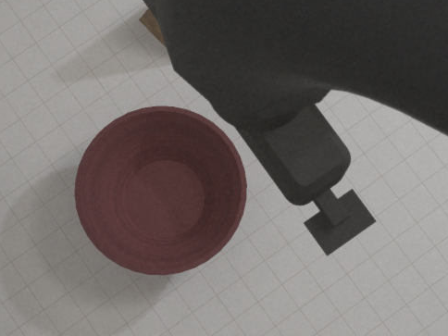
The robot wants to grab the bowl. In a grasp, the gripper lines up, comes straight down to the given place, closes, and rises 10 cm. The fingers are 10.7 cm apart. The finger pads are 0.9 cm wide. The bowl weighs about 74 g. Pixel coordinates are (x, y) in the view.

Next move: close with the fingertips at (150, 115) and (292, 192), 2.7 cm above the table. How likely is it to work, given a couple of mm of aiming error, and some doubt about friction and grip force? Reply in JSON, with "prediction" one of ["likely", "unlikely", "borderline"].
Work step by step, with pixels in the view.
Way in: a finger hits the bowl at (143, 113).
Answer: {"prediction": "unlikely"}
